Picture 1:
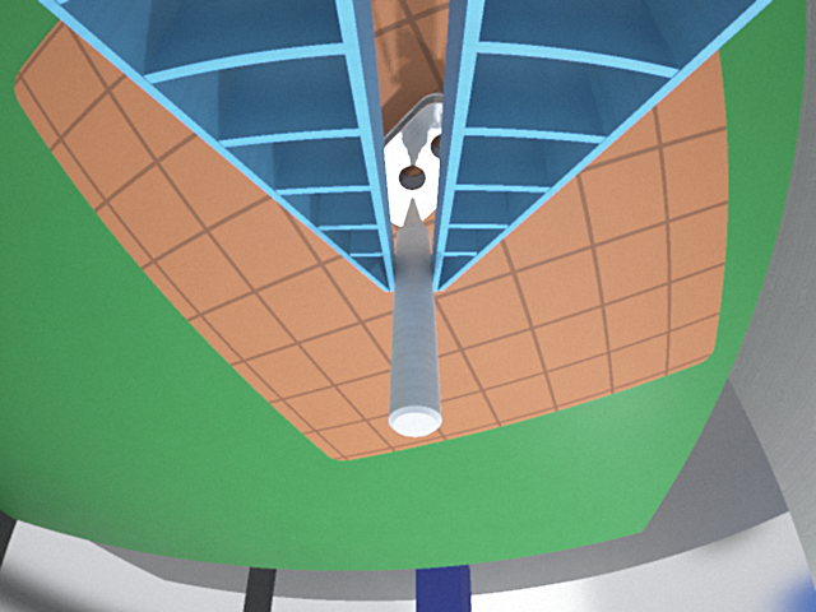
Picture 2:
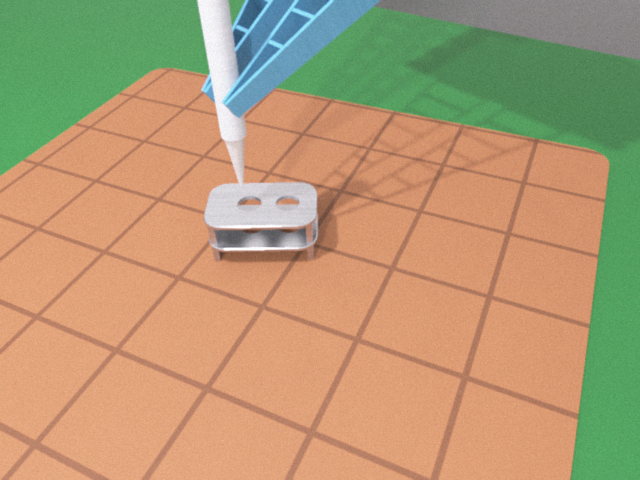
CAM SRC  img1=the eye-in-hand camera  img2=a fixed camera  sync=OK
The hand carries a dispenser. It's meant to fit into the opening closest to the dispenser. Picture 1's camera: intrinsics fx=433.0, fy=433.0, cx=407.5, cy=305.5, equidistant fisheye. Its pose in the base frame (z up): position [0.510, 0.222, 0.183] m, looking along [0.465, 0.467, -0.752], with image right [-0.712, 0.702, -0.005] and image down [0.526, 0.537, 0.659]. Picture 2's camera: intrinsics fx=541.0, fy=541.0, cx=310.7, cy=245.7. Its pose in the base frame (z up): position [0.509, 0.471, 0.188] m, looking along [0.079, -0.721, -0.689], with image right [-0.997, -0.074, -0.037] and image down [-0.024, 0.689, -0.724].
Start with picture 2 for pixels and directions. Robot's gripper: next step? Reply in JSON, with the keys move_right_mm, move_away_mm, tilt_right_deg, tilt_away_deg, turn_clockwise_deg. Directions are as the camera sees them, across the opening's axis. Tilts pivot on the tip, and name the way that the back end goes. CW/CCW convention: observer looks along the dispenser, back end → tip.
{"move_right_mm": 2.2, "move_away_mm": 1.5, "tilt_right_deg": 0, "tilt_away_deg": 0, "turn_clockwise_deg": 0}
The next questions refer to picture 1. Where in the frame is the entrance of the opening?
(412, 178)
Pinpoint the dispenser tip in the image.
(412, 198)
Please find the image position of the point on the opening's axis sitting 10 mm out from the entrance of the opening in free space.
(412, 189)
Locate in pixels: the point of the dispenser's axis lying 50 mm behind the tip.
(413, 281)
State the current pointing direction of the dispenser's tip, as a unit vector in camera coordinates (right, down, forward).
[0.00, -0.66, 0.75]
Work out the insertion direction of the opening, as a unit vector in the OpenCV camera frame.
[0.00, -0.66, 0.75]
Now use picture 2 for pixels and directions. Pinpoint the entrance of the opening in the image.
(249, 203)
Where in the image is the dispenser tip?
(241, 184)
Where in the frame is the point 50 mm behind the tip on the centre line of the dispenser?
(225, 82)
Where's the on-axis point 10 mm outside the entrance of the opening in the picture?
(246, 186)
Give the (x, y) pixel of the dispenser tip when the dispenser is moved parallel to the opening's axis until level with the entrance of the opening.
(245, 206)
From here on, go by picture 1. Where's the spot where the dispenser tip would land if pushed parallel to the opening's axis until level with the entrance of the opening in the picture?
(412, 184)
